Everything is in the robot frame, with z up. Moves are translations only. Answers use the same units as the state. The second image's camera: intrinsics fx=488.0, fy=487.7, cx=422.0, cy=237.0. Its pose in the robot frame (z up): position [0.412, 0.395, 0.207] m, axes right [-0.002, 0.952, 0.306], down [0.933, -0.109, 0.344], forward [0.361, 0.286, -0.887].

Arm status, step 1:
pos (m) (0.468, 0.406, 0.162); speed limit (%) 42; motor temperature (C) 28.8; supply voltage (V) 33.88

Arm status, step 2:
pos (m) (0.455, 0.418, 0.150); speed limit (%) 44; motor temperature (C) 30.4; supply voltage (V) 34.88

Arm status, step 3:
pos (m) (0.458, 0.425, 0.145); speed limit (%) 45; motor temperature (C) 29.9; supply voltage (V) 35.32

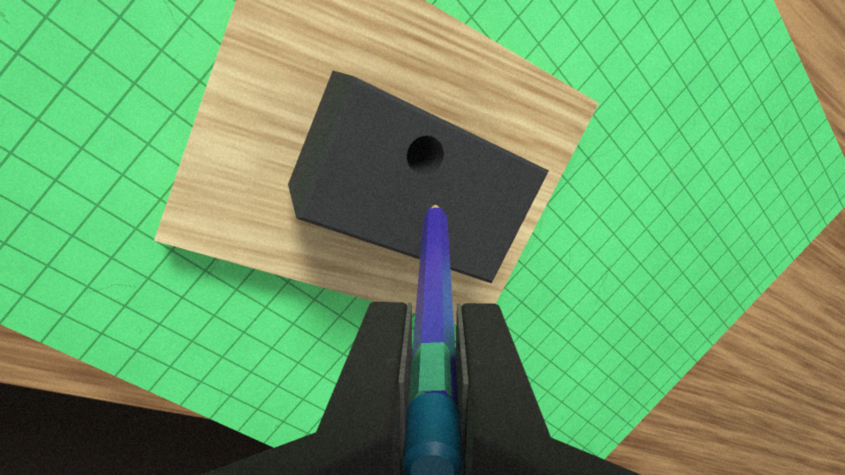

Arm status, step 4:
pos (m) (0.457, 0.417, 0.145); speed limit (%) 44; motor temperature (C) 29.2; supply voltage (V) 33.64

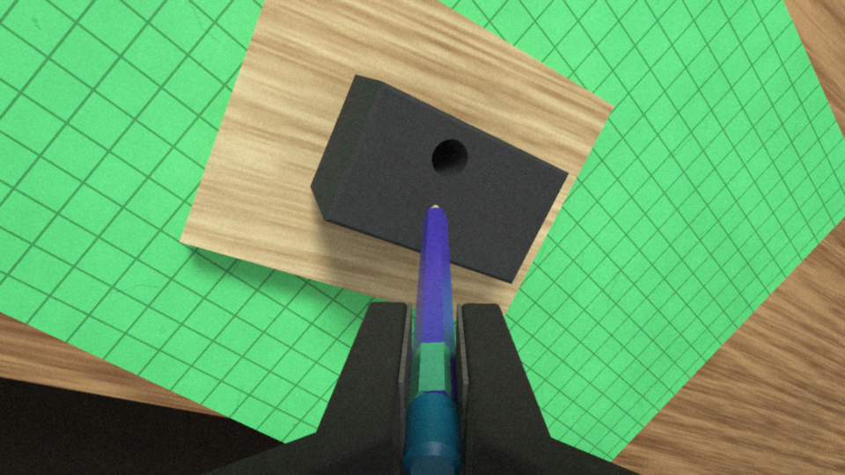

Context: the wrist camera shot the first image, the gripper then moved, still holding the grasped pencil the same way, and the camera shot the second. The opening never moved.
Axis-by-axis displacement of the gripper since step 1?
(-0.011, 0.011, -0.017)
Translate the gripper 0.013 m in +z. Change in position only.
(0.000, 0.000, 0.013)
